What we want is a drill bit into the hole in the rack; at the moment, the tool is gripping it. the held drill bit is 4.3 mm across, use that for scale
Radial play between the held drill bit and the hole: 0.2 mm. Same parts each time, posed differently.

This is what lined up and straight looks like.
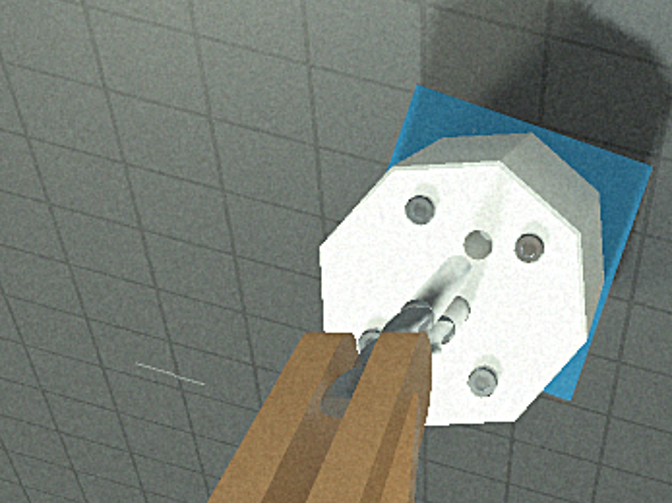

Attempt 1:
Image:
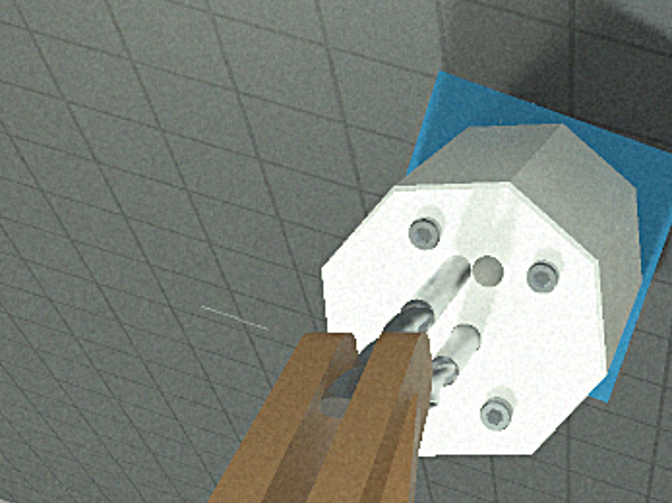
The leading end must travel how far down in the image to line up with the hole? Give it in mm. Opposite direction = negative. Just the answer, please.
+0.7

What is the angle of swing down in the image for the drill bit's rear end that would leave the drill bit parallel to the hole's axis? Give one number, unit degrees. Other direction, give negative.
+7
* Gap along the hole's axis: 1.6 mm

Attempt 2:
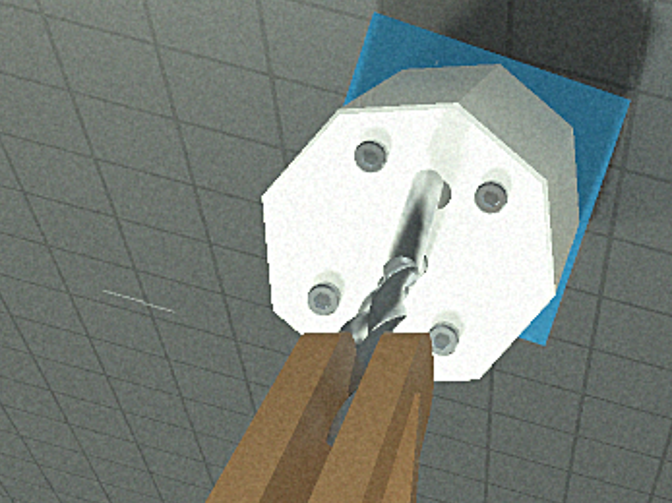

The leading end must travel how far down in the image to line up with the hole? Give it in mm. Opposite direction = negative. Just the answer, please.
+2.3

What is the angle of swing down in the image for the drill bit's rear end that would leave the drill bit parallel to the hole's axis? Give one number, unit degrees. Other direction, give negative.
-12
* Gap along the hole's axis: 2.4 mm

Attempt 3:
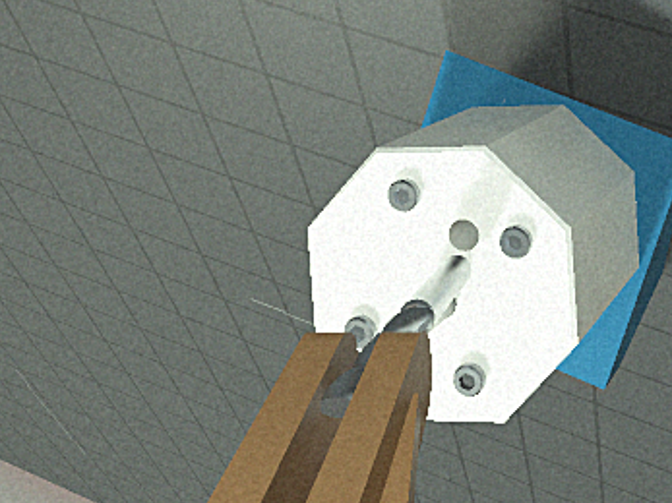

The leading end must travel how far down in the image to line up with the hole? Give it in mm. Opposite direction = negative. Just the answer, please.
-4.0

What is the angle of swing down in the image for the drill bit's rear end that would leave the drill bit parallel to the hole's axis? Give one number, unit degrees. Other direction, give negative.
+4
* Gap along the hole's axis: 3.3 mm

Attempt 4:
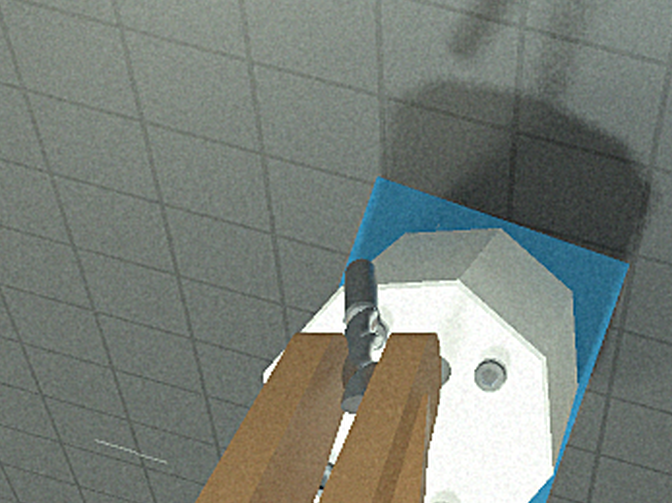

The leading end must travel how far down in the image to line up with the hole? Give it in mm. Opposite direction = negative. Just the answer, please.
+14.7

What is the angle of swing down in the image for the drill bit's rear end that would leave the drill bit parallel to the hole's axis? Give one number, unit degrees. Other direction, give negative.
0
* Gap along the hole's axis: 3.7 mm

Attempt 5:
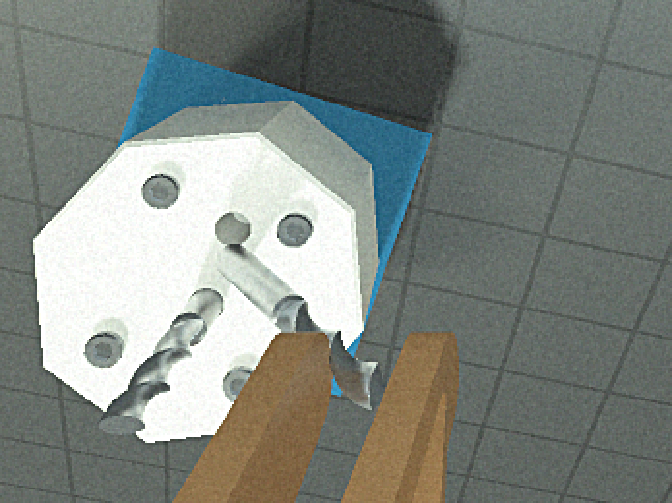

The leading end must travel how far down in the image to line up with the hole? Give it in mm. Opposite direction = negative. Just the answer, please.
-3.7

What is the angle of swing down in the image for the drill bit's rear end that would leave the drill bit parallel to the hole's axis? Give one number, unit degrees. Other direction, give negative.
-3
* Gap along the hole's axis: 1.1 mm

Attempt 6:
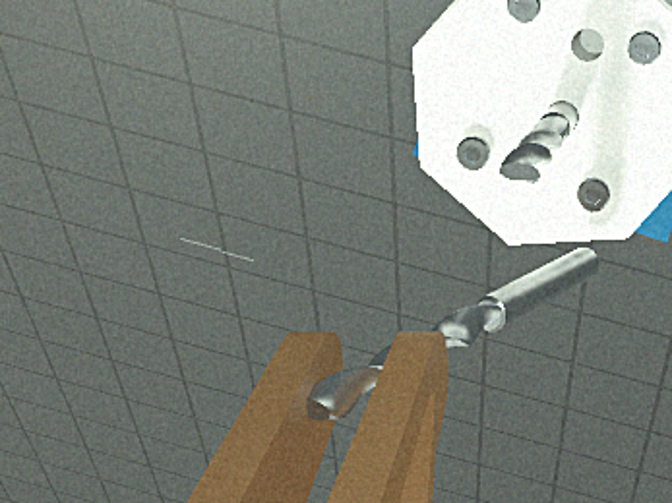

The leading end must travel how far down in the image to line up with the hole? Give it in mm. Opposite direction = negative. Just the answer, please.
-29.4

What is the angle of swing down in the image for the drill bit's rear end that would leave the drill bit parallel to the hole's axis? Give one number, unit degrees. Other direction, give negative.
-1

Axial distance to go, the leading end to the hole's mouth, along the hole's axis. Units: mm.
Can't tell exactly when looking along the axis: probably 0 to 13 mm. A look from the side would settle it.

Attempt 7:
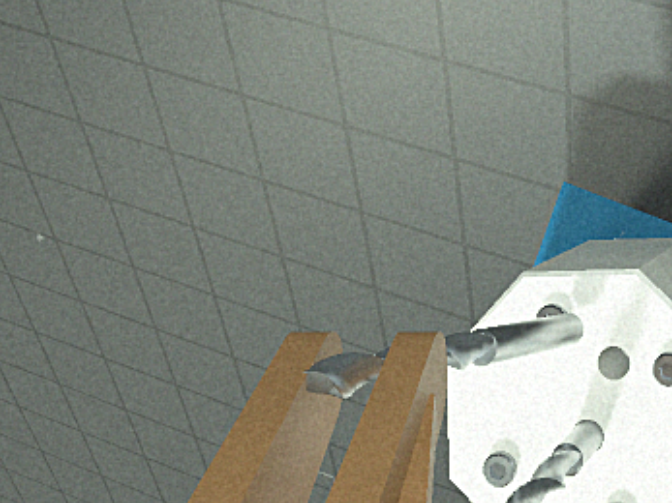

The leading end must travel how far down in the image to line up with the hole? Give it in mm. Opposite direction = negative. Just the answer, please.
+5.0

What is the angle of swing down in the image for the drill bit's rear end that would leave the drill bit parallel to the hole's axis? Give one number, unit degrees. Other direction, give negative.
+5
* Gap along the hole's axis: 2.7 mm
